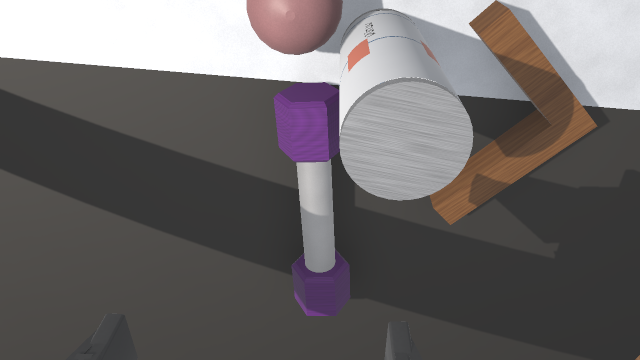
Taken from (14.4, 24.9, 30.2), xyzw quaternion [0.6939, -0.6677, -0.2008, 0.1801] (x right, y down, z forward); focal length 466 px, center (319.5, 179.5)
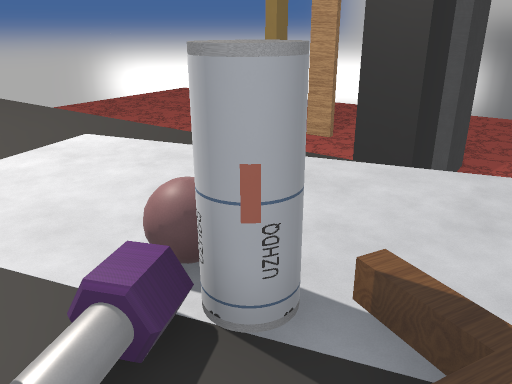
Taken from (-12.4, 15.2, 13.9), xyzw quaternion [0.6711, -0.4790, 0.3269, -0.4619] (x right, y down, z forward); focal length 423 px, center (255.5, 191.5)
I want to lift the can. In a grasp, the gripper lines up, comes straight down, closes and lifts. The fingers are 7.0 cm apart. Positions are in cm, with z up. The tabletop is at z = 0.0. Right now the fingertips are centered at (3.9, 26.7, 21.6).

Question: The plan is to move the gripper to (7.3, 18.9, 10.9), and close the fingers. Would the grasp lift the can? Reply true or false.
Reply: false

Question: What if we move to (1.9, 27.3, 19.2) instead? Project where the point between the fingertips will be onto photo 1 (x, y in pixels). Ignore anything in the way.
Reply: (253, 322)
